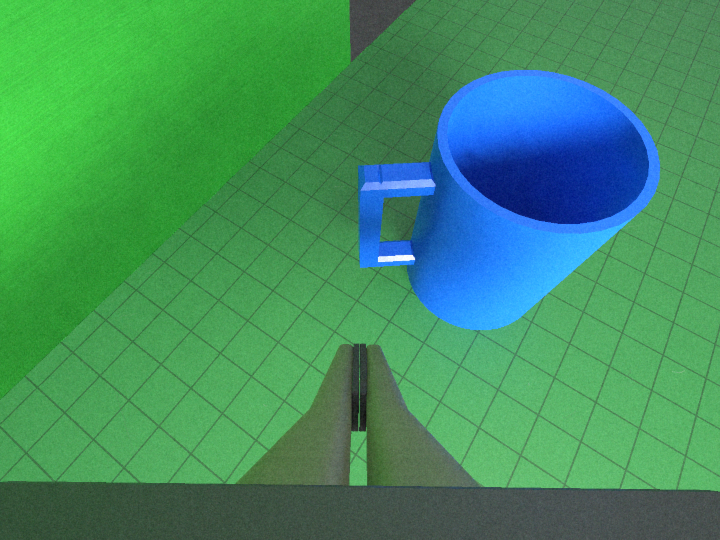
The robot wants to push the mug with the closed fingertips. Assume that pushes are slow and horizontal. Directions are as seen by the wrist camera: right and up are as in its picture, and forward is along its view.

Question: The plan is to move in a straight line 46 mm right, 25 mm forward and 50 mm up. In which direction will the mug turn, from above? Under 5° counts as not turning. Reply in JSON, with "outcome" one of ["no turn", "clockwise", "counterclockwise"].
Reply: {"outcome": "no turn"}

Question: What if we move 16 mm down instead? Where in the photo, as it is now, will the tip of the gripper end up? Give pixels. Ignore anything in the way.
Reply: [359, 407]

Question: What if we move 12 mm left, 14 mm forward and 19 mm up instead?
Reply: [327, 299]
